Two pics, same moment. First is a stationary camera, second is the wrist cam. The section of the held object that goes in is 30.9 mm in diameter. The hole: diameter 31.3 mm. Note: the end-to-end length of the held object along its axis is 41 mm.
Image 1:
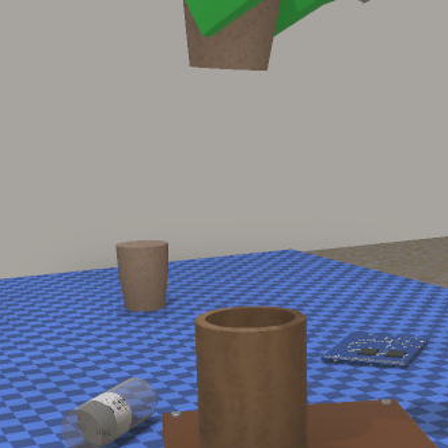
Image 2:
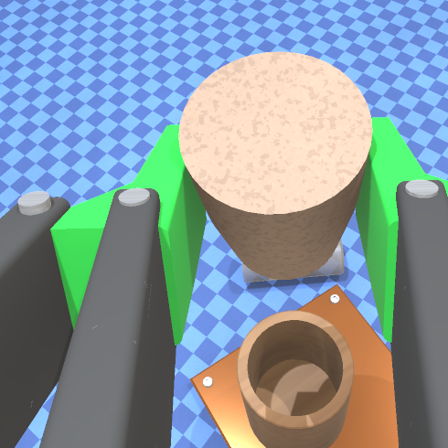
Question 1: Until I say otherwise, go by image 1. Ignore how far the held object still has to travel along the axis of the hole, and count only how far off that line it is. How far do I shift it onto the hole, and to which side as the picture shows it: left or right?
5 mm to the right

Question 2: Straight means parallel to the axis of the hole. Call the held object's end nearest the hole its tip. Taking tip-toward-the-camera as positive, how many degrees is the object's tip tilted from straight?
-4 degrees

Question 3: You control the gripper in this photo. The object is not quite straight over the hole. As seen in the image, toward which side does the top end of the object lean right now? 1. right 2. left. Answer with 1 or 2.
1

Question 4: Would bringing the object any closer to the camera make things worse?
No
